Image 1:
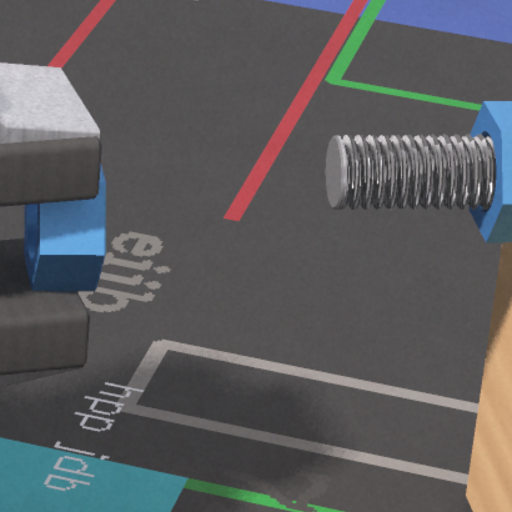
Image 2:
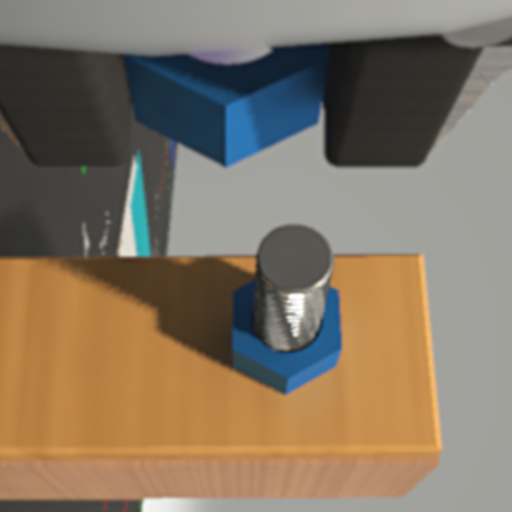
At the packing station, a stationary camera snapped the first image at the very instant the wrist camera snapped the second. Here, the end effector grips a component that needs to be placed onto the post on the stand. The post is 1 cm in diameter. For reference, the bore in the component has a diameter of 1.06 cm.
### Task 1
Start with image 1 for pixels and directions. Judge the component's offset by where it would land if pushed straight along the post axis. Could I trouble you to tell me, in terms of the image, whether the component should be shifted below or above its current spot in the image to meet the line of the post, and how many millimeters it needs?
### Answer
Above, 6.0 mm

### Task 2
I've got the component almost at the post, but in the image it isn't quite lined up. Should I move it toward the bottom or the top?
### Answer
top

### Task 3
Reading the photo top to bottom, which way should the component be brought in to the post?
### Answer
Toward the top

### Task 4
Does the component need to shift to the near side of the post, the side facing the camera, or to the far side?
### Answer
near

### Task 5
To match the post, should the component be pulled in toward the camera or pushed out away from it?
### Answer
Pulled in
